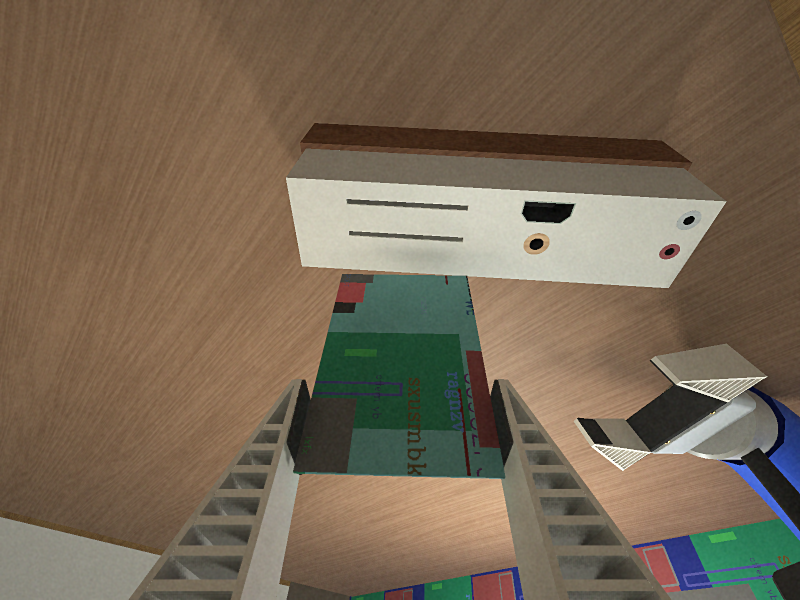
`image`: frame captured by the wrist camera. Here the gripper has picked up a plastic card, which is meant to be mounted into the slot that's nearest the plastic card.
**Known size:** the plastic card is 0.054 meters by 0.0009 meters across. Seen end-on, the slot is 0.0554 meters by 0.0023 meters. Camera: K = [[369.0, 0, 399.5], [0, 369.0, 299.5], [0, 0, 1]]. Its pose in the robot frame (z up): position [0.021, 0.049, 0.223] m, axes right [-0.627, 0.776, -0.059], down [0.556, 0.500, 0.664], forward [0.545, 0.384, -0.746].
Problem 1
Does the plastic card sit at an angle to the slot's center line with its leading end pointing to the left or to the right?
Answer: Left
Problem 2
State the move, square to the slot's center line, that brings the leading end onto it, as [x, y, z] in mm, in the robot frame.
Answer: [-0.9, -1.8, 0.0]
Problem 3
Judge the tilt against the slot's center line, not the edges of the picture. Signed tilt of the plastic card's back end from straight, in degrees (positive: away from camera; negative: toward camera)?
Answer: -2°
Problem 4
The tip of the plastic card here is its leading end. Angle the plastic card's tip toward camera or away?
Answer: toward
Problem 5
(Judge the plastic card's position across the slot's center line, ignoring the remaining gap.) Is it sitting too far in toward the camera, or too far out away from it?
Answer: Too far out away from it
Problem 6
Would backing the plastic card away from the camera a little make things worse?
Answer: Yes
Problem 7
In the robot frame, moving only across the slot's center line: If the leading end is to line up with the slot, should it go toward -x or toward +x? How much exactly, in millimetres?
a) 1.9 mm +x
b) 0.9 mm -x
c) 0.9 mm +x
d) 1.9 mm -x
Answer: b
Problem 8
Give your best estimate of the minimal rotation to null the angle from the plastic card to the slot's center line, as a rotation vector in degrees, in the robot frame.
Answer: [0, 2, 0]
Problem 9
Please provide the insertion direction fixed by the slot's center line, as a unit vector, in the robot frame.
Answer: [0.00, 0.00, -1.00]
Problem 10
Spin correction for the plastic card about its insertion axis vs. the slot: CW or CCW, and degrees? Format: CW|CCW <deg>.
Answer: CW 2
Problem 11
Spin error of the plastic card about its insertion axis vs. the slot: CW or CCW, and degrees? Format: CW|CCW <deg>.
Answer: CCW 2
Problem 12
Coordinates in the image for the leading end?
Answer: [404, 275]
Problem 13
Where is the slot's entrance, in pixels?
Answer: [405, 236]
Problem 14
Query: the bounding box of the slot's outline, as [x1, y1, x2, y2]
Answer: [348, 231, 462, 241]
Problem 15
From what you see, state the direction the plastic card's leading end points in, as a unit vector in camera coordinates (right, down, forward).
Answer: [0.03, -0.64, 0.76]
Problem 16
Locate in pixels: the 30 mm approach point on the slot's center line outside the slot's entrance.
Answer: [402, 274]
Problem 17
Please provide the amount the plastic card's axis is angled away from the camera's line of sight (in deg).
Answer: 36
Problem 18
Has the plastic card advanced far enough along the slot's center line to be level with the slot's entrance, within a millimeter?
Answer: No
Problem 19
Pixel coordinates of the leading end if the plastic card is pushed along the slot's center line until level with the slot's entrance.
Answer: [407, 239]
